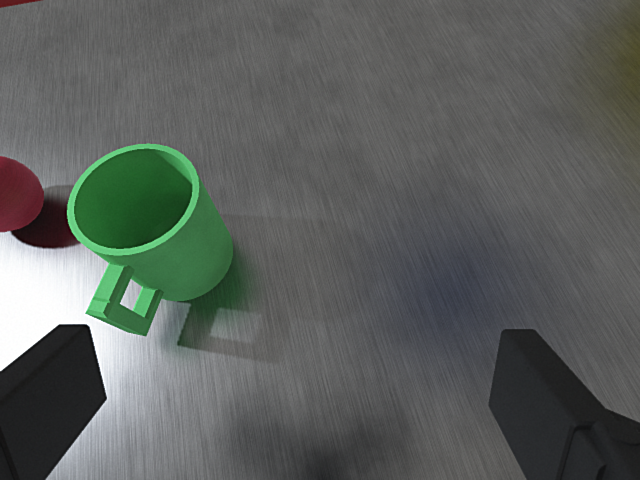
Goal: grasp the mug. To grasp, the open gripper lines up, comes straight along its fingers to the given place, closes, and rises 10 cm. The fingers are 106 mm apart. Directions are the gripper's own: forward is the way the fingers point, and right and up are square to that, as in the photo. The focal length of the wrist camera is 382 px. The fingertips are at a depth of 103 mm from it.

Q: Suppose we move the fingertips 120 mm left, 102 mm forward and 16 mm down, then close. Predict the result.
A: It's held firmly, and lifts cleanly.

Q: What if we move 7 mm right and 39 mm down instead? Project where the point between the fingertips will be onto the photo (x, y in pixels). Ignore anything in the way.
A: [321, 473]

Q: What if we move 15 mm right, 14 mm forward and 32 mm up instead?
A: [349, 237]

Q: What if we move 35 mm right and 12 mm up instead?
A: [427, 329]

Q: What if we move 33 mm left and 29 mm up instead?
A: [156, 265]

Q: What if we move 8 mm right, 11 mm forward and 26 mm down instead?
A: [325, 410]

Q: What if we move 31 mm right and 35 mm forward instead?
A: [389, 303]

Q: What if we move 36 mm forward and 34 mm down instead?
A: [305, 380]

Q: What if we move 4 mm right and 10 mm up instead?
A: [306, 333]
